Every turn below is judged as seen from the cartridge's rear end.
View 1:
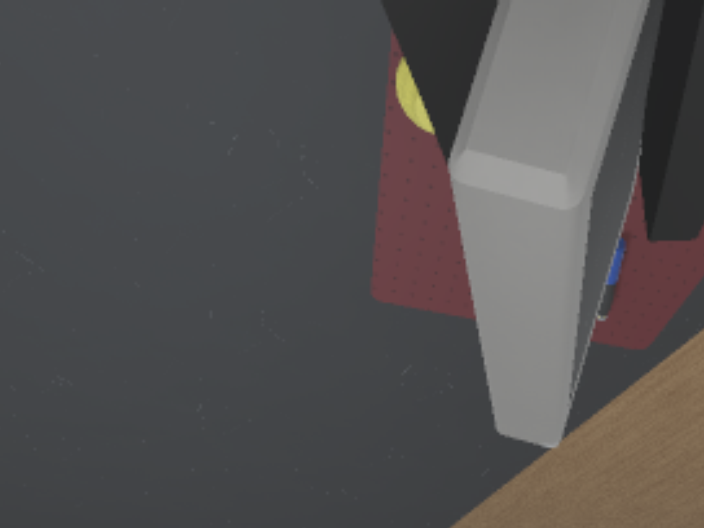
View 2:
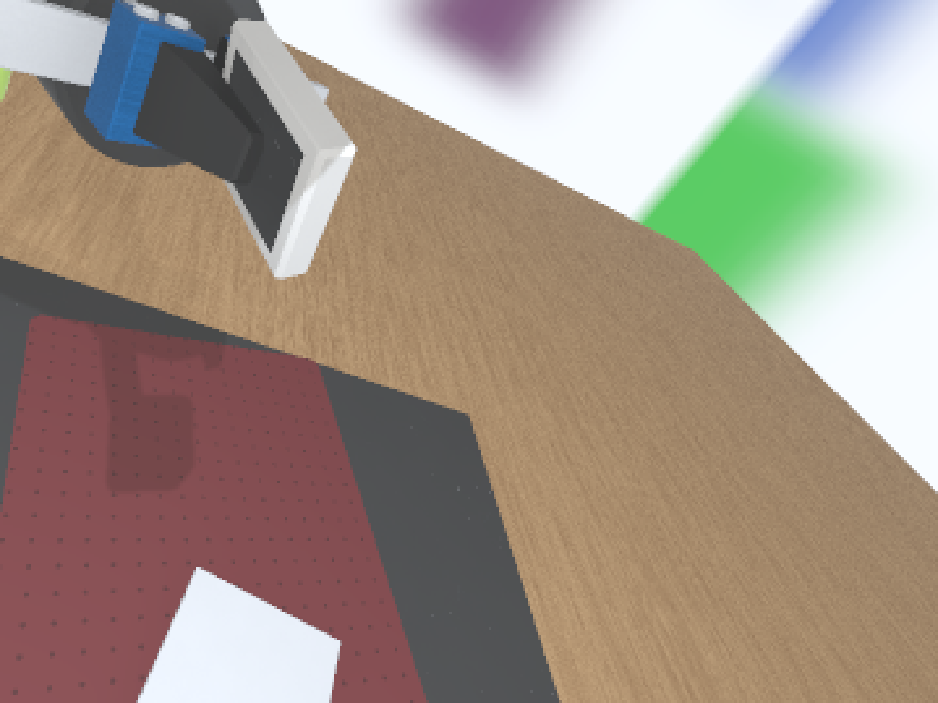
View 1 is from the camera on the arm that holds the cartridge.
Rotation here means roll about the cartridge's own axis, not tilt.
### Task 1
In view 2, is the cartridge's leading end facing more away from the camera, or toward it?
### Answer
toward
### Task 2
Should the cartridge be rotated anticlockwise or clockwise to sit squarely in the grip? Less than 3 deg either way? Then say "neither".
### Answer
anticlockwise
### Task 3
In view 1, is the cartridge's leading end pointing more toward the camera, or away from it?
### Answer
away
